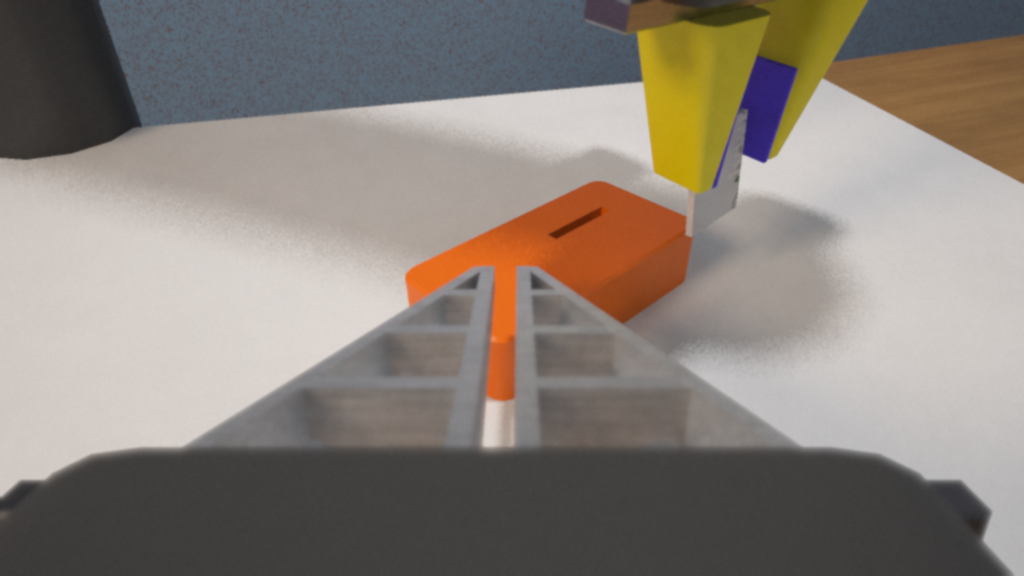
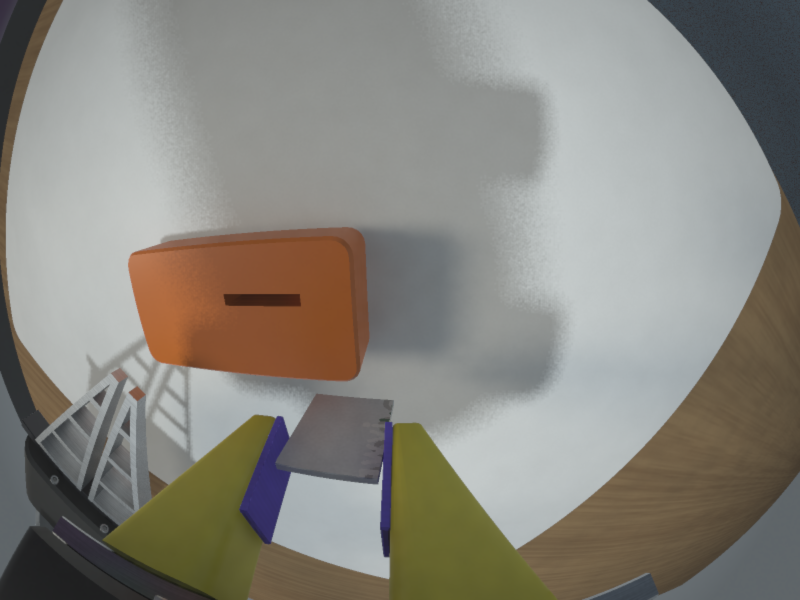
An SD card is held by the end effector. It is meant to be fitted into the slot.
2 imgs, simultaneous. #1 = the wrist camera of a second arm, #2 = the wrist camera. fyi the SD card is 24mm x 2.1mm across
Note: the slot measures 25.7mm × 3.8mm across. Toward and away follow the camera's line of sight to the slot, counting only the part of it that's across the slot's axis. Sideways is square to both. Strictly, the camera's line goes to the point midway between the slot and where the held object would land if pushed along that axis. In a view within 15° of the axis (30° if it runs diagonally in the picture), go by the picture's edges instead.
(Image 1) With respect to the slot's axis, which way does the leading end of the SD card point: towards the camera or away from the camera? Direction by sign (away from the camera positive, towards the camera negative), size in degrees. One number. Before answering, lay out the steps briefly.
If it were straight, the SD card would be seen about 61° from end-on
It's seen about 61° from end-on
Its rear end leans 61 - 61 = 0°
Final answer: 0

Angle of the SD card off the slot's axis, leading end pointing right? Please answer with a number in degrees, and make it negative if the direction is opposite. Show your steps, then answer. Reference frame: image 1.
Leading end at (711, 221)
10 mm back along its center line: (714, 191)
If it were straight, that would be at (717, 192)
The difference has a component of 2.9 px left
At about 3.44 px/mm, that's 2.9 / 3.44 = 0.8 mm
Its rear end leans asin(0.8 / 10) = 5° that way, so its leading end points right
Final answer: 5

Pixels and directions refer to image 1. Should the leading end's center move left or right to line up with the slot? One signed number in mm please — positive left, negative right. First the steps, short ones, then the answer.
Leading end at (711, 221), slot at (580, 222)
Gap along the axis ≈ 2.7 mm
Pushed straight in, it lands at (710, 228)
Its miss has a component of 129.9 px right
Scale that way ≈ 3.22 px/mm
Offset = 129.9 / 3.22 = 40.3 mm
Final answer: 40.3
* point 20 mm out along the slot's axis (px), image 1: (583, 164)
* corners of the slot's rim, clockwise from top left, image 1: (547, 234), (601, 206), (610, 210), (556, 239)
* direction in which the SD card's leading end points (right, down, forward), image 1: [0.09, 0.81, 0.58]
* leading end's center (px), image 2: (354, 399)
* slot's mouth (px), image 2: (259, 300)
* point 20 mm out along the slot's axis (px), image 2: (224, 328)
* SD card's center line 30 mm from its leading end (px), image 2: (326, 469)
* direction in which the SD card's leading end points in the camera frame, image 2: [0.09, -0.27, 0.96]
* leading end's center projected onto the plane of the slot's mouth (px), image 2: (355, 394)
